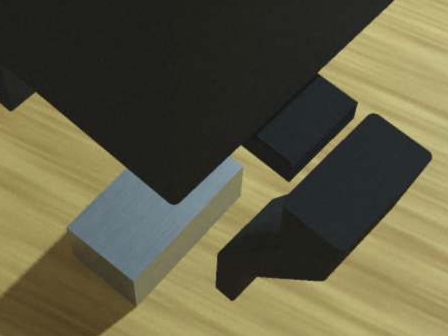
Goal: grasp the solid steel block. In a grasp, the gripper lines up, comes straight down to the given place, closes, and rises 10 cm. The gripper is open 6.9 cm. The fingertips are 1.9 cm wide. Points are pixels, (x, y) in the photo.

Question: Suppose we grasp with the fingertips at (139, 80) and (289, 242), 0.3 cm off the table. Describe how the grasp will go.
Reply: It's held firmly, and lifts cleanly.
